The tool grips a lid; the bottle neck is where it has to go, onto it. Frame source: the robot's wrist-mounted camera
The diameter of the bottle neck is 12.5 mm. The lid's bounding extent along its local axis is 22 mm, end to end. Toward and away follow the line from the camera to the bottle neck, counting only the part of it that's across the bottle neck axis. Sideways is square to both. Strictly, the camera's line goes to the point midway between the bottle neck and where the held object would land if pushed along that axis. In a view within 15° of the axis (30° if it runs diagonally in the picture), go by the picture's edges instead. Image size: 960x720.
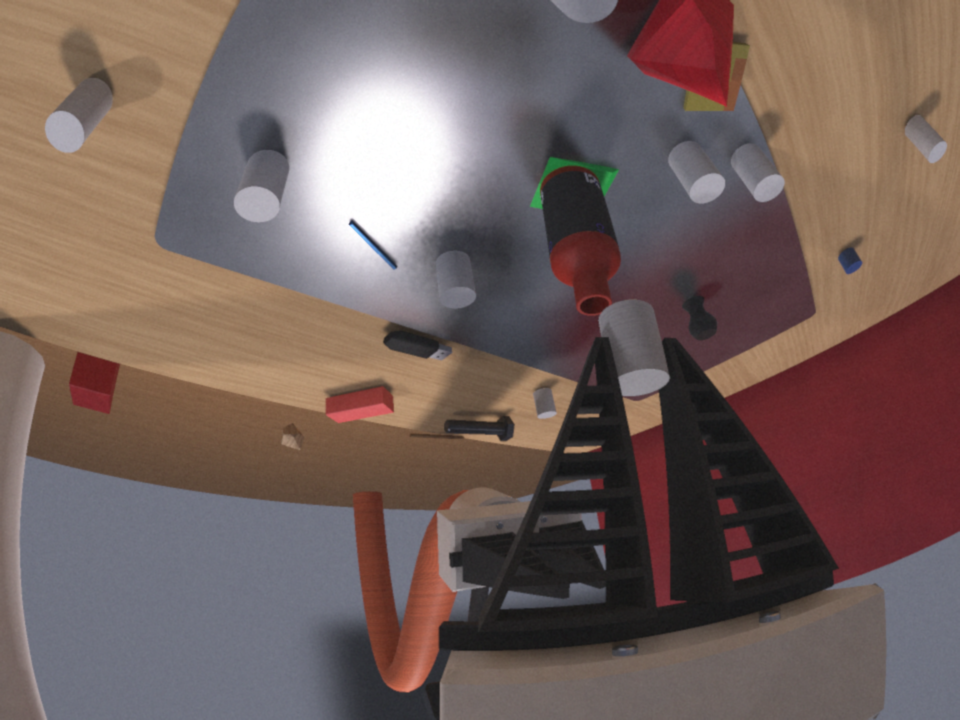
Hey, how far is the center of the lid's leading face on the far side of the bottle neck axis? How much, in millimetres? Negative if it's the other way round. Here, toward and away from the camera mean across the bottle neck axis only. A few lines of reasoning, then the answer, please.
Leading end at [626, 315], bottle neck at [594, 305]
Gap along the axis ≈ 13.8 mm
Pushed straight on, it lands at [618, 280]
Its miss has a component of 20.5 px towards the camera
Scale that way ≈ 1.78 px/mm
Offset = 20.5 / 1.78 = 11.5 mm
Answer: -11.5
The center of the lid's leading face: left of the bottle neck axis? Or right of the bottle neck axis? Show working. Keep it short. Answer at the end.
Leading end at [626, 315], bottle neck at [594, 305]
Gap along the axis ≈ 13.8 mm
Pushed straight on, it lands at [618, 280]
Its miss has a component of 28.3 px right
Scale that way ≈ 2.99 px/mm
Offset = 28.3 / 2.99 = 9.5 mm
Answer: right
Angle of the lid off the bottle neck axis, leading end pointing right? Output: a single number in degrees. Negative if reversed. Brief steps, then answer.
Leading end at [626, 315]
20 mm back along its center line: [638, 375]
If it were straight, that would be at [638, 375]
The difference has a component of 0.0 px left
At about 3.53 px/mm, that's 0.0 / 3.53 = 0.0 mm
Its tail end leans asin(0.0 / 20) = 0° that way
Answer: 0
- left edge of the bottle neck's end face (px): [576, 309]
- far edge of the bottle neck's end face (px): [596, 315]
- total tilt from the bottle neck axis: 0°
